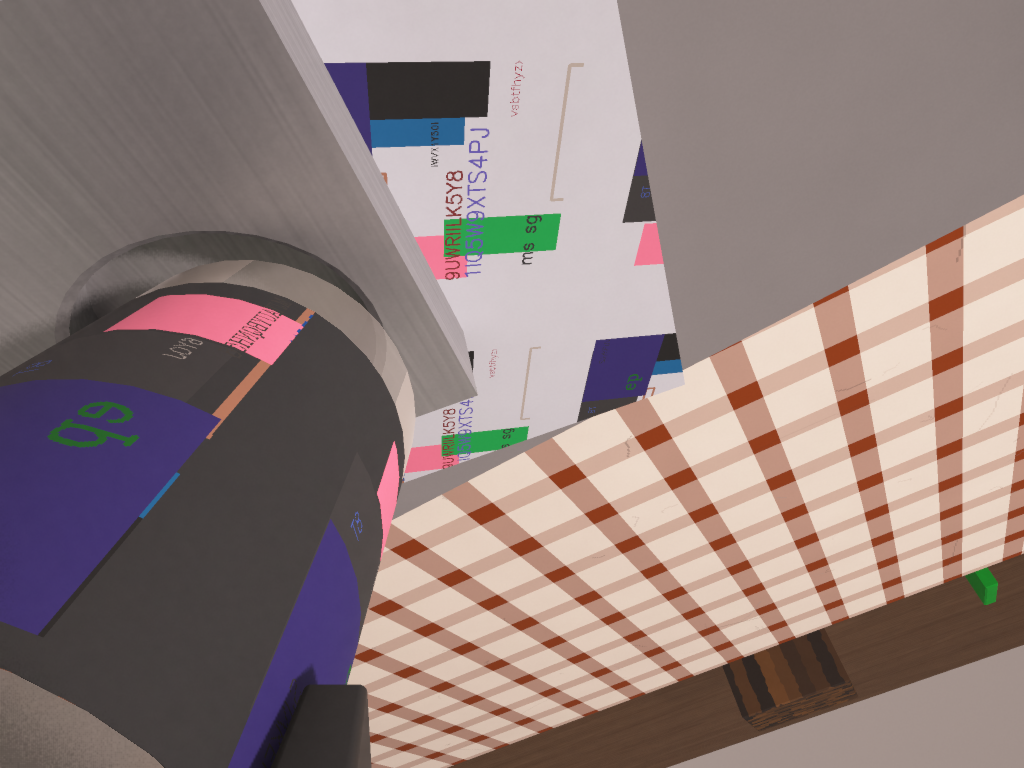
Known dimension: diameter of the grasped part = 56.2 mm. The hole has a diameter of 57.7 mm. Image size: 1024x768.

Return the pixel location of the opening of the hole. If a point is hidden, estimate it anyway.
(232, 357)
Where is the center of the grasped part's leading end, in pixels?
(267, 404)
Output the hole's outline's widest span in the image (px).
309 px
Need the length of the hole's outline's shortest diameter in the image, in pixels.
203 px
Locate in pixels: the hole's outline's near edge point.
(234, 241)
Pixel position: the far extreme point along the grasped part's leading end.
(244, 516)
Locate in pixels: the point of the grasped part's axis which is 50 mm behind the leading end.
(143, 569)
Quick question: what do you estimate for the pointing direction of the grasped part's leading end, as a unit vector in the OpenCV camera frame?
[0.00, -0.39, 0.92]
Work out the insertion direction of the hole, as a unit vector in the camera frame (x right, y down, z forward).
[-0.20, -0.74, 0.65]
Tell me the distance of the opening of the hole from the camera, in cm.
15.8 cm
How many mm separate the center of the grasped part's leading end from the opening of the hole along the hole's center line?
15.3 mm
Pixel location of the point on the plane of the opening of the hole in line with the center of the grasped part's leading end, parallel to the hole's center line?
(268, 347)
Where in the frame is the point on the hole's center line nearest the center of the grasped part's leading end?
(228, 414)
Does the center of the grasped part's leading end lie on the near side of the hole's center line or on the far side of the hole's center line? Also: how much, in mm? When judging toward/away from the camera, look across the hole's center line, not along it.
near side, 3.3 mm
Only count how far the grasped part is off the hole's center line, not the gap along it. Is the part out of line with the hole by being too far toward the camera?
Yes
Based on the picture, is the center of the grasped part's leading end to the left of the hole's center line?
no
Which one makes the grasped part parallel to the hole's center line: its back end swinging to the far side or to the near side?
far side
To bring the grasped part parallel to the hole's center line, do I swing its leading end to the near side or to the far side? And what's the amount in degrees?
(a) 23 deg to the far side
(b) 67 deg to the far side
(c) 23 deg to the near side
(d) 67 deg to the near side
c
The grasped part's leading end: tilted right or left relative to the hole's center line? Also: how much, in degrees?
right, 17 deg
